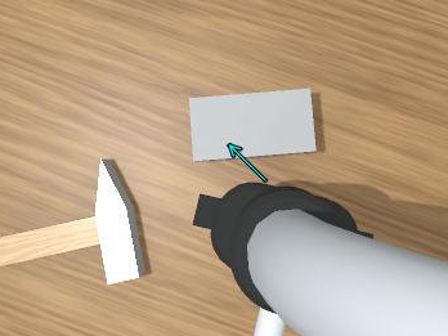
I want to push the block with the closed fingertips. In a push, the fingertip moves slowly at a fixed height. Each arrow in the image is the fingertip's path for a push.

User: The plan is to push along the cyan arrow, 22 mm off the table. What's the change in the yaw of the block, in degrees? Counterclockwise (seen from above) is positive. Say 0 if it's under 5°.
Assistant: -20
